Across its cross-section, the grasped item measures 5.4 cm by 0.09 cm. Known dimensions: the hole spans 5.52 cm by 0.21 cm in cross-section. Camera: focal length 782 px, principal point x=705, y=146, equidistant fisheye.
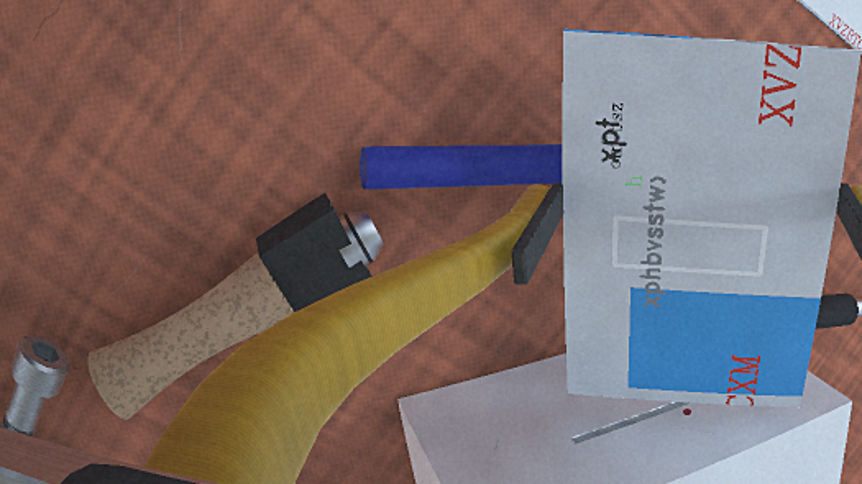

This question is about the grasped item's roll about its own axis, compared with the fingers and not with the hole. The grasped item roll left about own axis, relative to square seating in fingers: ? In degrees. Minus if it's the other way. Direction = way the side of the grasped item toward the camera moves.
0
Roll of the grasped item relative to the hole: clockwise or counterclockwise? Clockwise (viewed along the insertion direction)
Clockwise
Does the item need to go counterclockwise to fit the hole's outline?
Yes
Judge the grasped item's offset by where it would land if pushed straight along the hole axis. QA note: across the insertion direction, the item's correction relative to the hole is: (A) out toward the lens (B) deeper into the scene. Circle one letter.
B
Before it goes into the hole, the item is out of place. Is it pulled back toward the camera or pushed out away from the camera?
Pulled back
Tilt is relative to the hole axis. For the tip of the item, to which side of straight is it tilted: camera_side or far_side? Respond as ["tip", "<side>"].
["tip", "far_side"]
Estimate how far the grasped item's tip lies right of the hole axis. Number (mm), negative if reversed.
2
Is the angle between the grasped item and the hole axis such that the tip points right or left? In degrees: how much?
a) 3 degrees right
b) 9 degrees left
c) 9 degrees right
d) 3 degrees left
d
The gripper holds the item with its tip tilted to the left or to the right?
The tip is tilted to the left.
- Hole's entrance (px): x=677, y=403
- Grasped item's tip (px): x=684, y=401
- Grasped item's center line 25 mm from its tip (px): x=691, y=316
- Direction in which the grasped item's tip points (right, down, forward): [-0.07, 0.91, 0.41]
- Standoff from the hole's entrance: 3 mm
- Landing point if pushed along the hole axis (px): x=684, y=410
